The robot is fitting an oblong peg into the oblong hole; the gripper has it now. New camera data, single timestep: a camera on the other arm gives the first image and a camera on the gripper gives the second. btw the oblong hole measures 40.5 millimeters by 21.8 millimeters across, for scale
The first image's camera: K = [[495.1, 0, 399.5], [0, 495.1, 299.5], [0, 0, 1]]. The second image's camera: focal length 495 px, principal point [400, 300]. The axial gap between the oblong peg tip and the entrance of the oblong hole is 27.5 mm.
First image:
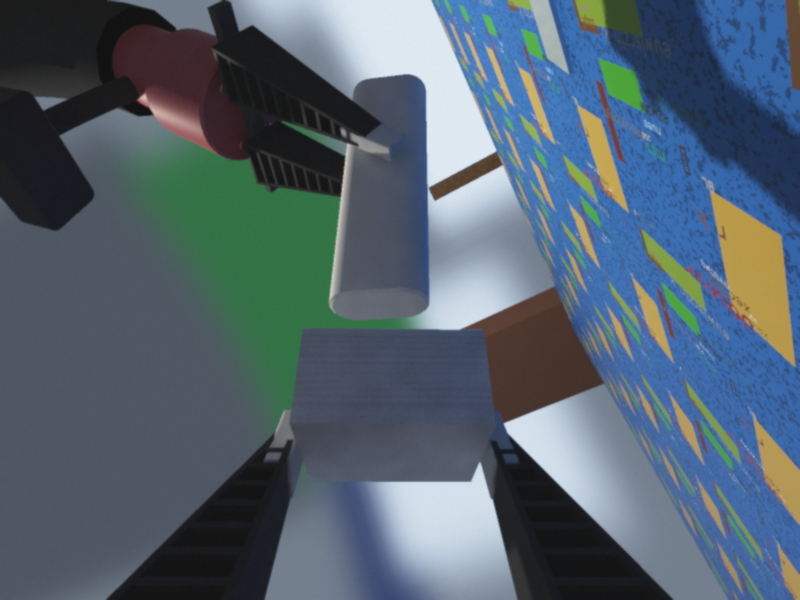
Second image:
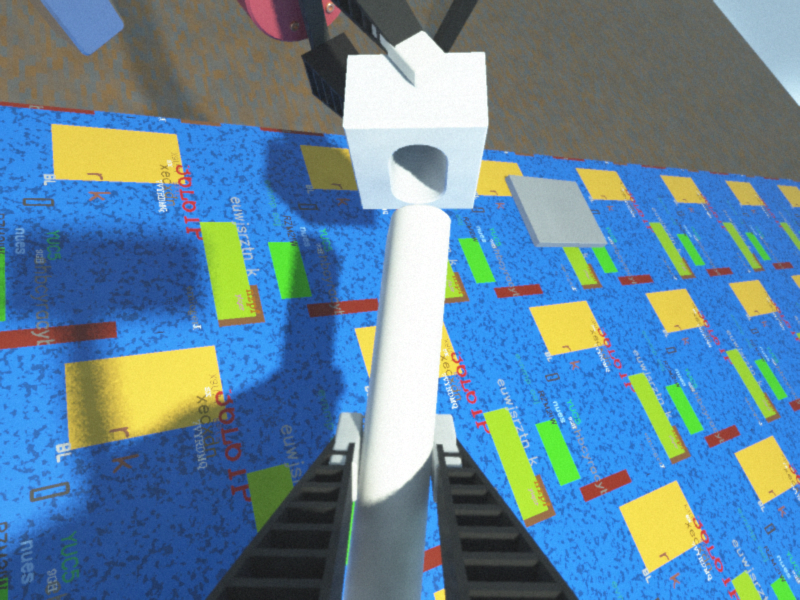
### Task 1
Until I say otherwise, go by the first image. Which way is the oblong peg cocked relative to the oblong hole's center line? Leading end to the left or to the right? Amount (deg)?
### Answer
Left, 1 deg
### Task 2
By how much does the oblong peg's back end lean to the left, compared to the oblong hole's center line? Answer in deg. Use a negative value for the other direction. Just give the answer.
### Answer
-1
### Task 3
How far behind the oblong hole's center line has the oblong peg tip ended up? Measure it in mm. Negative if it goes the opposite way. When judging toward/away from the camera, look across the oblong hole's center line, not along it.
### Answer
-0.2
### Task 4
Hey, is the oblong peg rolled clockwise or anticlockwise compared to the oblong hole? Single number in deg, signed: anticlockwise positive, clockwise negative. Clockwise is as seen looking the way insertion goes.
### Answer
-10
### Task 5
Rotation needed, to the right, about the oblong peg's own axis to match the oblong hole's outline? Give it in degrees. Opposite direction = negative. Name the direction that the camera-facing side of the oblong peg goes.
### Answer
+10
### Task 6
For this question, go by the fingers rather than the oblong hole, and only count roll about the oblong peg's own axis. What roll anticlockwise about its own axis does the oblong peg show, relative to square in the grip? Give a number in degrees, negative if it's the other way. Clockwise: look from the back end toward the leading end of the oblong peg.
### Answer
-6
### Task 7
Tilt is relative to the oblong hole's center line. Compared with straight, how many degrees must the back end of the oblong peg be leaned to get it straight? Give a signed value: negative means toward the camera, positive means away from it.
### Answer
+5°
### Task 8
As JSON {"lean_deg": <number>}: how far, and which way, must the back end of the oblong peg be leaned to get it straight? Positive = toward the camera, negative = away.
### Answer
{"lean_deg": -5}
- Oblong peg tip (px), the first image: [379, 306]
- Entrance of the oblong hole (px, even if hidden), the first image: [399, 368]
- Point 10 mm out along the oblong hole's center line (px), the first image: [399, 345]
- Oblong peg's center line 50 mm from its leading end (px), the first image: [383, 211]
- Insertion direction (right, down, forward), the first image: [0.00, 0.79, -0.61]
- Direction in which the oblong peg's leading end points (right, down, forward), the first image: [-0.02, 0.84, -0.54]
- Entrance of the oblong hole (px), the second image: [418, 176]
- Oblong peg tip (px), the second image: [417, 228]
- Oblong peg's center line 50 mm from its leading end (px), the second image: [403, 360]
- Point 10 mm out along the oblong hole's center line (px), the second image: [418, 198]
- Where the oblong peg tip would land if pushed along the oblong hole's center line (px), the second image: [417, 165]
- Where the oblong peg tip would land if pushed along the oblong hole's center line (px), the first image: [377, 368]
